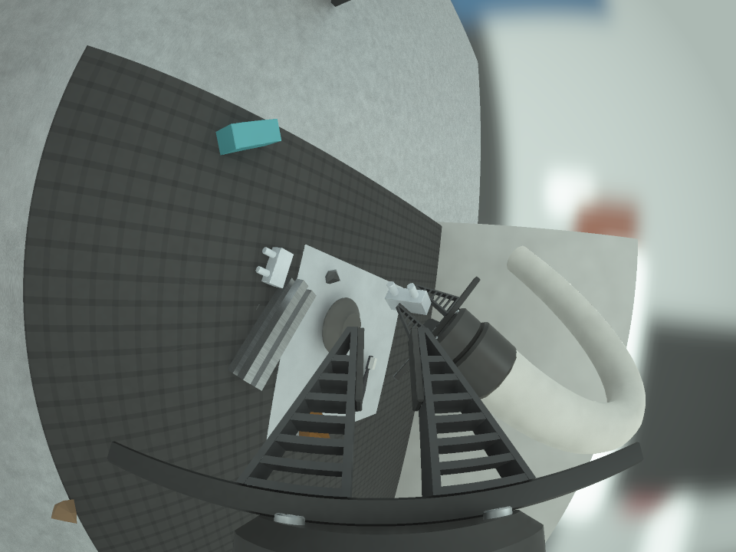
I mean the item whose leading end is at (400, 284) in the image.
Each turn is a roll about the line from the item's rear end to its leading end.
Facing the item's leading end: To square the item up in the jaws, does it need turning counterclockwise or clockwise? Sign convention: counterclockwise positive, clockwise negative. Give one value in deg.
-20
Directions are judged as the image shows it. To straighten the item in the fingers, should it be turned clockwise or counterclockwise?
Clockwise
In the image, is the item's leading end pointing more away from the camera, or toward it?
Toward
